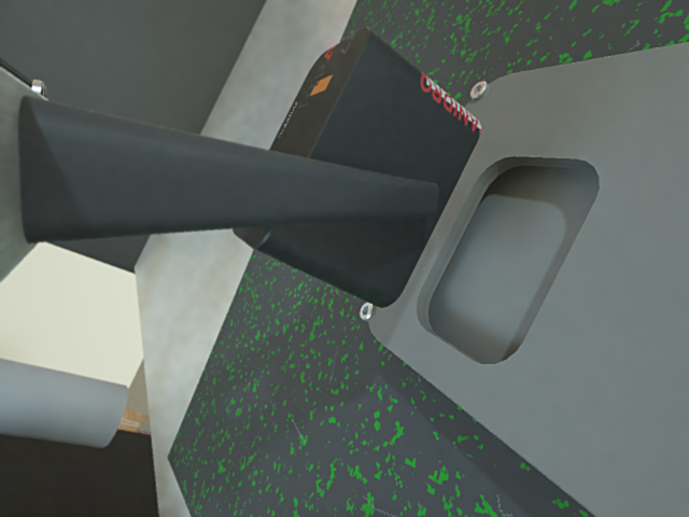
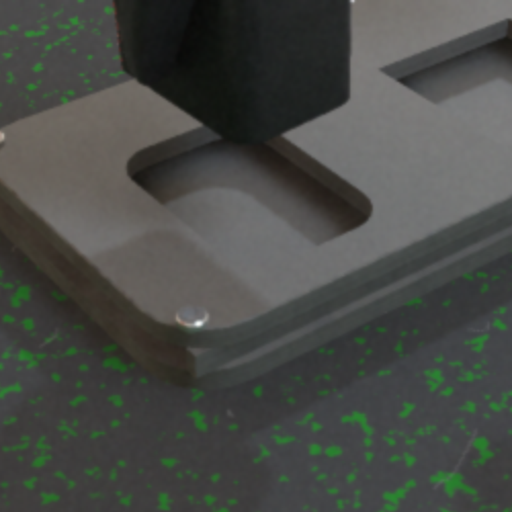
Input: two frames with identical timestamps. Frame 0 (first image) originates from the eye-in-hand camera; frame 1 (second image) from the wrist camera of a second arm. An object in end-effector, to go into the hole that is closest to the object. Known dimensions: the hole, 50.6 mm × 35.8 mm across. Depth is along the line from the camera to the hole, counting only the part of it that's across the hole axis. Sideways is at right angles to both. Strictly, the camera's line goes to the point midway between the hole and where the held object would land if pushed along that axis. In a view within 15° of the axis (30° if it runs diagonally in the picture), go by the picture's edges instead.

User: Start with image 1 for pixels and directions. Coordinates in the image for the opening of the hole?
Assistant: x=495, y=251
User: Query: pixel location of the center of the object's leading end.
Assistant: x=402, y=208
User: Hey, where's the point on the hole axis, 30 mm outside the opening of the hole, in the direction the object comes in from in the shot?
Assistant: x=407, y=194
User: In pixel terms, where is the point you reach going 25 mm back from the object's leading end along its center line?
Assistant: x=308, y=149
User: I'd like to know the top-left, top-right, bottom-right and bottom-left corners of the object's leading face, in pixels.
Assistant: x=410, y=127, x=491, y=116, x=392, y=315, x=334, y=280
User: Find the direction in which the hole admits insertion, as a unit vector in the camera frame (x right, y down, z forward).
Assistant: [0.78, 0.39, 0.50]
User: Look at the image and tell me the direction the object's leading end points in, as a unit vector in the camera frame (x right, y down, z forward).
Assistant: [0.79, 0.41, 0.46]
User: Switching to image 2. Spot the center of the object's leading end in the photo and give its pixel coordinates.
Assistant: x=233, y=80
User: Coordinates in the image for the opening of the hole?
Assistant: x=246, y=186
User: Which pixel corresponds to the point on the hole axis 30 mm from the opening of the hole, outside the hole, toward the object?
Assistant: x=245, y=51
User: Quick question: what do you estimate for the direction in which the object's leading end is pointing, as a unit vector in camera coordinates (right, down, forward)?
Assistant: [0.04, 0.68, 0.73]
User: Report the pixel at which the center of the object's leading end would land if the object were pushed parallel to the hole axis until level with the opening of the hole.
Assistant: x=235, y=198
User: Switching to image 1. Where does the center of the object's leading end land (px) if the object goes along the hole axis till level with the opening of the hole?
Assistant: x=477, y=255
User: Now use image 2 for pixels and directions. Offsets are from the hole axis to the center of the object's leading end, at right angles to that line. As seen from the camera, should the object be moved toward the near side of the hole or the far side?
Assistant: far
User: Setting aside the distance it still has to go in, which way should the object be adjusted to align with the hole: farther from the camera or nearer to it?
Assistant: Farther
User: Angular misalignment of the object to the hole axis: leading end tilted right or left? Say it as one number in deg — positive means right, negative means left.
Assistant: 2
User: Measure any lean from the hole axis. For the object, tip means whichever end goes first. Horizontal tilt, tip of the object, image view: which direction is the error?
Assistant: Right
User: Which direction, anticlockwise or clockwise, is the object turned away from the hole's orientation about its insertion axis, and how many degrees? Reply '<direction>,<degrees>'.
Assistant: anticlockwise,2
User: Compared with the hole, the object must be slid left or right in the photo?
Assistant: Right
